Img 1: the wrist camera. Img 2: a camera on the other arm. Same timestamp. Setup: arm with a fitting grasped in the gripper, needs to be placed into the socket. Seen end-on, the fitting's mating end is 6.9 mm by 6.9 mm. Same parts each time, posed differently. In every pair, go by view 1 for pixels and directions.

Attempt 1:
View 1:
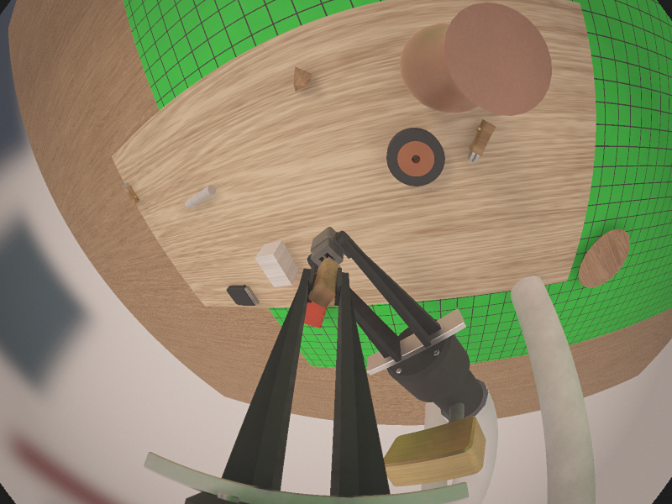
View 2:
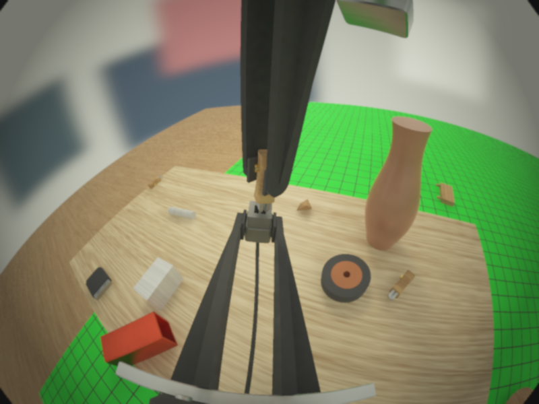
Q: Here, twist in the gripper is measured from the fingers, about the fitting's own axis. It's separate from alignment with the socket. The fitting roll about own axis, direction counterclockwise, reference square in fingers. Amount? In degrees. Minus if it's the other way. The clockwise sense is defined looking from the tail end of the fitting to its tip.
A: -26

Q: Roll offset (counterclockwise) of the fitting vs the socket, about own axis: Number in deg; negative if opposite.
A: 17

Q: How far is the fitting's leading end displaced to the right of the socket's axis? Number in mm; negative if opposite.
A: 2

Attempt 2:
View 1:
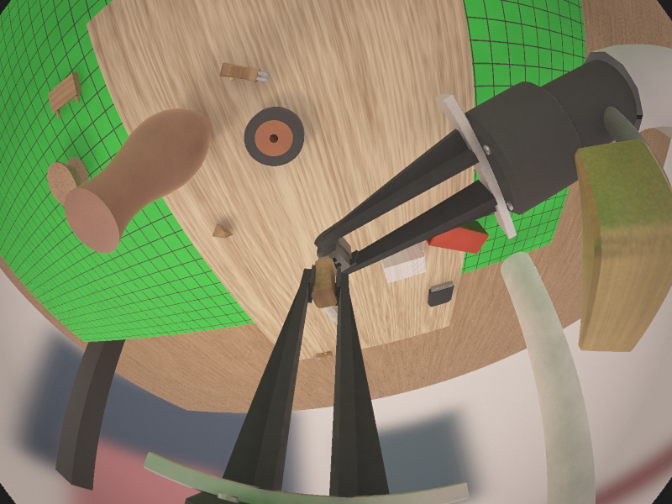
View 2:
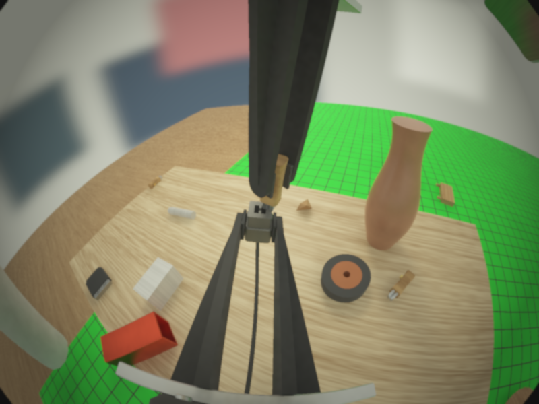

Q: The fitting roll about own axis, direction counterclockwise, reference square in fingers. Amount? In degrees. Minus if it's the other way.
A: 23

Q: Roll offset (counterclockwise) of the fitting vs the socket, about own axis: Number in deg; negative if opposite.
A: -22

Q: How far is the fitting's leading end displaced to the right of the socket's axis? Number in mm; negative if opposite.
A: -5
